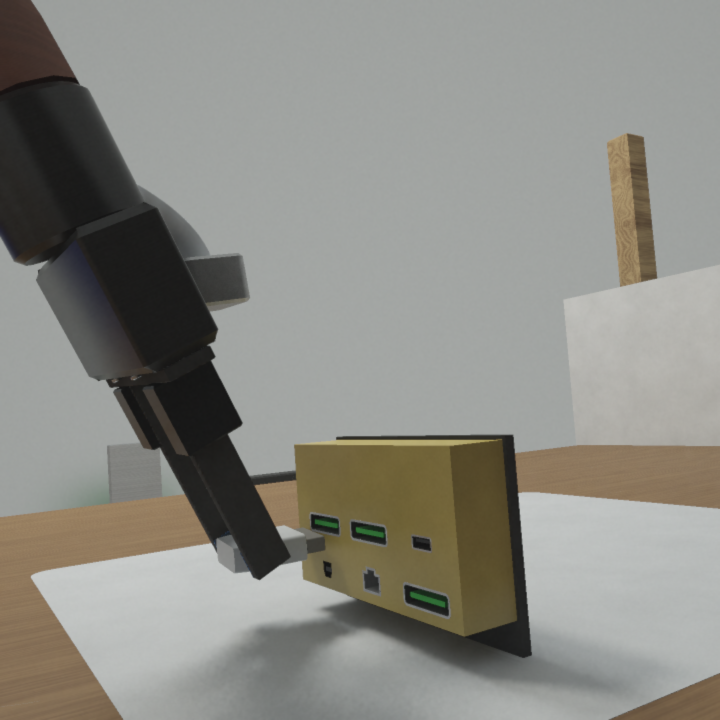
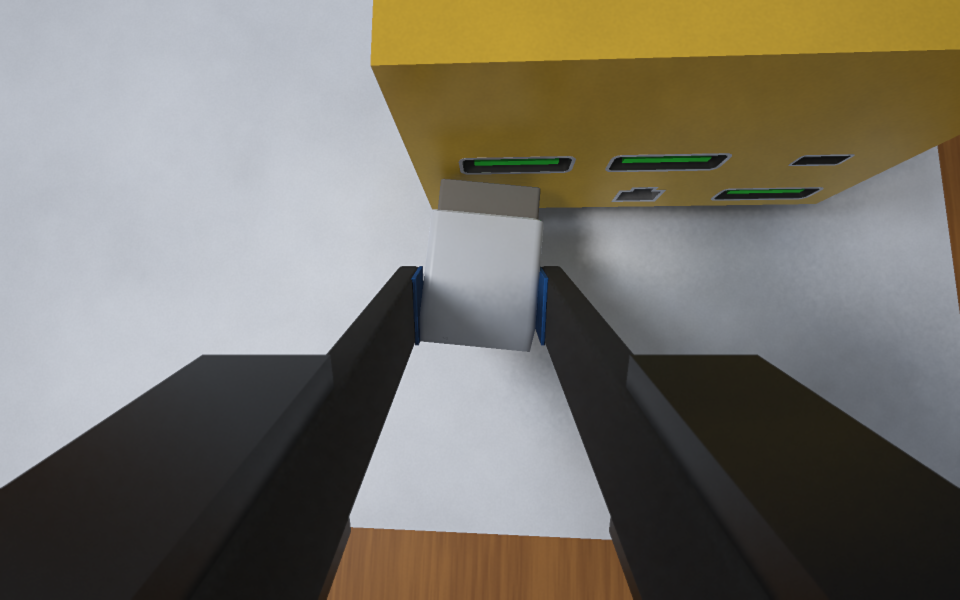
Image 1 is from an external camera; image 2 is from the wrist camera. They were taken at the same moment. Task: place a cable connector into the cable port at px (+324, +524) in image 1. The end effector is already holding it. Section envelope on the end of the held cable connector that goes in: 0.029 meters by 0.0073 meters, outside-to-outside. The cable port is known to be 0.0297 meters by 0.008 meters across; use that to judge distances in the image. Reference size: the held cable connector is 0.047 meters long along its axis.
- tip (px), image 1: (313, 538)
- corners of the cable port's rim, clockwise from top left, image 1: (310, 513), (338, 518), (339, 535), (311, 528)
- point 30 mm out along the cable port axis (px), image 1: (271, 533)
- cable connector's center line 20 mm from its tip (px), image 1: (277, 545)
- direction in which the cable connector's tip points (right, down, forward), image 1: [0.89, -0.07, 0.45]
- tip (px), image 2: (490, 187)
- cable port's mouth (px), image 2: (516, 165)
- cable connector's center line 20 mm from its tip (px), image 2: (484, 253)
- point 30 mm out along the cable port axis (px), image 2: (517, 271)
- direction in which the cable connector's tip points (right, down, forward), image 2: [0.10, -0.99, 0.11]
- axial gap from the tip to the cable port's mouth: 3 mm
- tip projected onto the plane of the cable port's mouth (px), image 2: (490, 178)
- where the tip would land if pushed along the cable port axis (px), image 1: (318, 537)
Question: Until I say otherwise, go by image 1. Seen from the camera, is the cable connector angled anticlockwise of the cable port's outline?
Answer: No
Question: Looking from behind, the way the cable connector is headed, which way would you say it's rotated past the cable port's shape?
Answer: Clockwise.
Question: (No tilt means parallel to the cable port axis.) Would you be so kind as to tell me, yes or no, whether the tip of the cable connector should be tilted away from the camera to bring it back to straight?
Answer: Yes
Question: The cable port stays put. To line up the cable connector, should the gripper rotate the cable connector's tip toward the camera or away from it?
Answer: Rotate the tip 5.8° away from the camera.
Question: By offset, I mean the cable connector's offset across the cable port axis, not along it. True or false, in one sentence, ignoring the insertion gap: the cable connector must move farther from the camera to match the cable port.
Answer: False, it must not move farther from the camera.
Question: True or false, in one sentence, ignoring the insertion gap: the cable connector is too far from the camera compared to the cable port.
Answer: True, it is too far from the camera.
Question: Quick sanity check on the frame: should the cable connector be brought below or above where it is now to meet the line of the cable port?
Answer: Above
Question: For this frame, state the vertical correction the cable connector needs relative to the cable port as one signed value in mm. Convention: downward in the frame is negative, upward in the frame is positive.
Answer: +6 mm
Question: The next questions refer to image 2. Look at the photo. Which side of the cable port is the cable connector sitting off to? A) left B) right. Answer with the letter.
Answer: A
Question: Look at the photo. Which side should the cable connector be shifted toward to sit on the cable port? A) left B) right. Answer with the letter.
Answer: B
